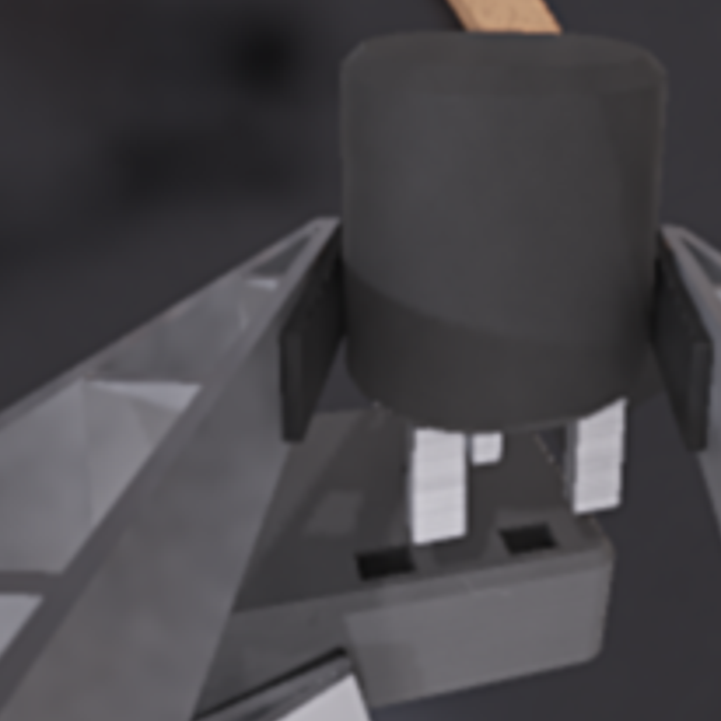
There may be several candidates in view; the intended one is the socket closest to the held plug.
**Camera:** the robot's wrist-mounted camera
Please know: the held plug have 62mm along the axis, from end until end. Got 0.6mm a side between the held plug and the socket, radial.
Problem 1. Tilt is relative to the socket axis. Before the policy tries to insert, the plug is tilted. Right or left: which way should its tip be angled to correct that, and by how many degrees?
Left, 4.3 degrees
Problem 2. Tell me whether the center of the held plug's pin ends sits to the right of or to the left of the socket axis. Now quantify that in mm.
7.4 mm right
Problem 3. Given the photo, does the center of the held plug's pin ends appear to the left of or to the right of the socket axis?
right
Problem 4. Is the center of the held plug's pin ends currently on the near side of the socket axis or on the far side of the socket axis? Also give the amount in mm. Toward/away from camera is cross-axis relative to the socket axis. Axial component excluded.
7.9 mm to the near side
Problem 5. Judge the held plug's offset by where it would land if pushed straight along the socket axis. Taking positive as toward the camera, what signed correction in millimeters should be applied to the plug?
-7.9 mm
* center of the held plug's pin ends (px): (493, 477)
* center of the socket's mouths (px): (440, 509)
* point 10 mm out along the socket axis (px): (446, 452)
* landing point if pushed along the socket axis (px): (485, 548)
